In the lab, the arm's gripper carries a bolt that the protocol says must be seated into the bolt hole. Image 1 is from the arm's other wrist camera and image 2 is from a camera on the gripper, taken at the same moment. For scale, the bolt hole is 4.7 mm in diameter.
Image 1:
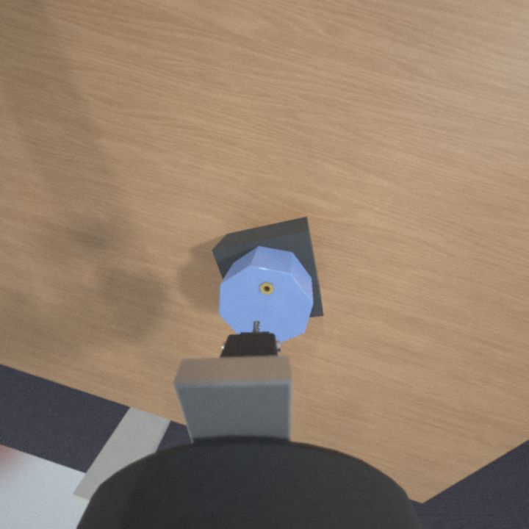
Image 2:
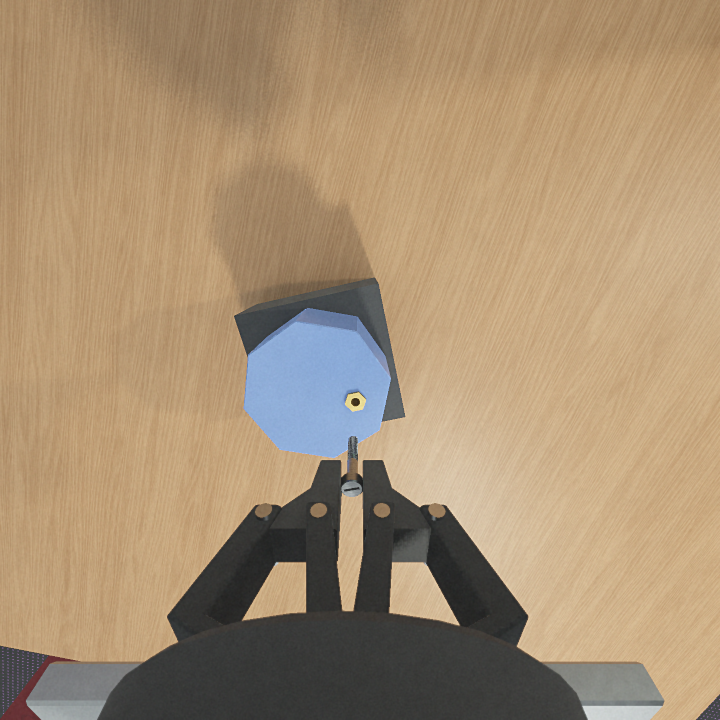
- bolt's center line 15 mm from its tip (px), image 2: (352, 466)
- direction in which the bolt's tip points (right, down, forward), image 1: [0.05, -0.45, 0.89]
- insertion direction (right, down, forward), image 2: [0.00, -0.29, 0.96]
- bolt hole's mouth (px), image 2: (355, 402)
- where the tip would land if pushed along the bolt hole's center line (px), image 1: (265, 289)
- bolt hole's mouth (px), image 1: (266, 288)
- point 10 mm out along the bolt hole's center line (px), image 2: (355, 411)
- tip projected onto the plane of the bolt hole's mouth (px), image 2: (354, 400)
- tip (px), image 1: (256, 322)
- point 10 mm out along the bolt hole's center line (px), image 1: (264, 296)
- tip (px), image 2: (353, 439)
